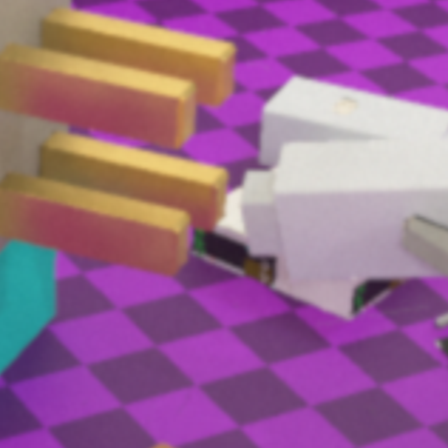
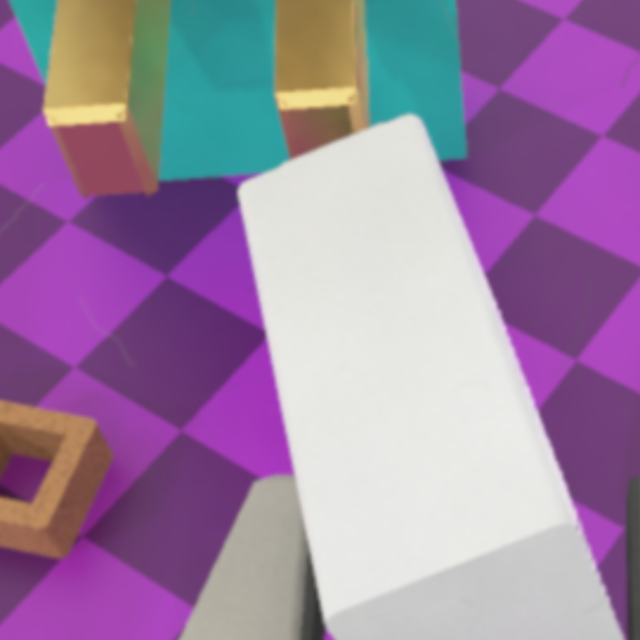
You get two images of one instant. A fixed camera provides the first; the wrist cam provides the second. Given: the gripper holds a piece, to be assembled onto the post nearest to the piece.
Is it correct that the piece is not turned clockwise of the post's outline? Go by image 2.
Yes
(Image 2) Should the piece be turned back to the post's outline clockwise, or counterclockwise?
clockwise
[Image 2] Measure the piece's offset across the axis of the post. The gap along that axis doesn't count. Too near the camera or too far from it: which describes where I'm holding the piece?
Too far from it.
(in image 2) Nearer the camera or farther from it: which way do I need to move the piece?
Nearer the camera.
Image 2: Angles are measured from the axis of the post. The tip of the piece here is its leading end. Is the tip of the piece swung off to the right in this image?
No.
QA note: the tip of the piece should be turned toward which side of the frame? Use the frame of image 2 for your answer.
Right
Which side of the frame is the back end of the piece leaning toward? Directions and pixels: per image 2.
Right
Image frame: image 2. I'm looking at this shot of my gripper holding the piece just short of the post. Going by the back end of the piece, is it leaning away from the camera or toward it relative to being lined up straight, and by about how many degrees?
Toward the camera, 12°
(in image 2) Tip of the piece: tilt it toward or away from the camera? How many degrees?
Toward, 12°
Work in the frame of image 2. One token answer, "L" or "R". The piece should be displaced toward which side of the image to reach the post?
L
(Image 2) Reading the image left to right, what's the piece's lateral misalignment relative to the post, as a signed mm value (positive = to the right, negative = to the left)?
+4 mm
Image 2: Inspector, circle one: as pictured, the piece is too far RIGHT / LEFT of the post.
Right
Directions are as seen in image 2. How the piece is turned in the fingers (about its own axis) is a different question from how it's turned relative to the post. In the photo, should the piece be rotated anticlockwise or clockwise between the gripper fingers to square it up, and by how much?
It should be rotated 16° clockwise between the fingers.
